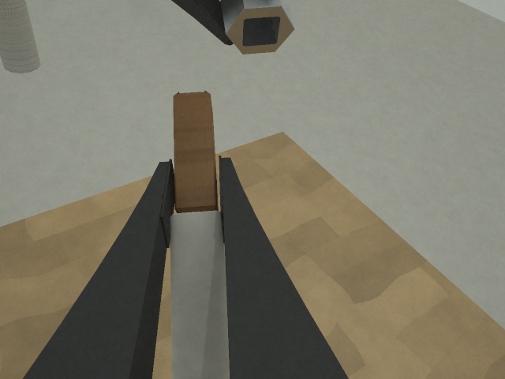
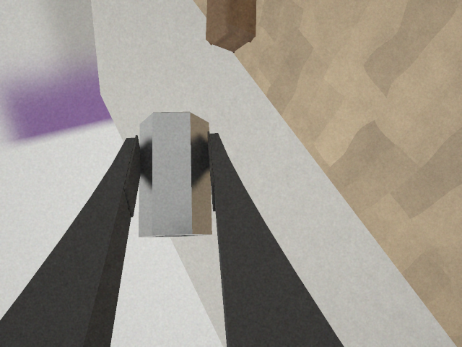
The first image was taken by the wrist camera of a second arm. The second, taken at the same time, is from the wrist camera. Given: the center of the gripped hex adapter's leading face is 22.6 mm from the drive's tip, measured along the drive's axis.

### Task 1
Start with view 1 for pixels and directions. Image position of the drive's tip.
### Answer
(193, 99)
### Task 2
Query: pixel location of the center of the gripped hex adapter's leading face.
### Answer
(260, 32)
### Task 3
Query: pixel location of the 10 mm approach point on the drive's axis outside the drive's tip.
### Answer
(192, 76)
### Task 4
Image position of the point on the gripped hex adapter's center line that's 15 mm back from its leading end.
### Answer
(254, 1)
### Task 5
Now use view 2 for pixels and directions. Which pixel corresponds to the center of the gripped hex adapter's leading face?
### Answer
(174, 122)
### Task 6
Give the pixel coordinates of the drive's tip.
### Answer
(230, 43)
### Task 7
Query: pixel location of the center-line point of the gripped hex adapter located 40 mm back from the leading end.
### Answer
(175, 231)
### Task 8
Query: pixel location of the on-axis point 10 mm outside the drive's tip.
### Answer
(229, 71)
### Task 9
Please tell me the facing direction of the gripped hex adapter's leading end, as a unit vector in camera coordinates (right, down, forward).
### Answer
[-0.04, -0.98, 0.20]
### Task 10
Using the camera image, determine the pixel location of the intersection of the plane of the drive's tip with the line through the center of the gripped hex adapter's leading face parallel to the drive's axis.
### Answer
(177, 65)
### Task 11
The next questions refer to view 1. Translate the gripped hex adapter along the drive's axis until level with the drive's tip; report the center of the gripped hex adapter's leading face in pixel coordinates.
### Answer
(267, 84)
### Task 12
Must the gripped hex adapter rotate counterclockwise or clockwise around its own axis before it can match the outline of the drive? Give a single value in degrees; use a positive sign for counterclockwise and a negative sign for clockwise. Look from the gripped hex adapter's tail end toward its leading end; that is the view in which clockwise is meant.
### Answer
-2
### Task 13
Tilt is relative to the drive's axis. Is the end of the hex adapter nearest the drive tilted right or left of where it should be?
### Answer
right
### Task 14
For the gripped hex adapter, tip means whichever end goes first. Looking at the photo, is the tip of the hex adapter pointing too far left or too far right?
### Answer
It's pointing too far right.
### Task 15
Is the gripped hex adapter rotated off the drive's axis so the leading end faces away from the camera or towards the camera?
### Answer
Towards
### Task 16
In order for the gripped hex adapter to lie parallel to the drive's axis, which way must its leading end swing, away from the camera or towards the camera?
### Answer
Away
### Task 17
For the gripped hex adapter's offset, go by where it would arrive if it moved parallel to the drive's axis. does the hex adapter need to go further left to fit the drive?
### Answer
yes
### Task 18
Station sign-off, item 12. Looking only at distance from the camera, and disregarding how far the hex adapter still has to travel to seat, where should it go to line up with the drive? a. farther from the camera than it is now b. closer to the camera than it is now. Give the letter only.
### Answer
a
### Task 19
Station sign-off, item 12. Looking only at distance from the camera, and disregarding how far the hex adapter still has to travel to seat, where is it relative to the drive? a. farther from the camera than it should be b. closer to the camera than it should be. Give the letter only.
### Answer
b
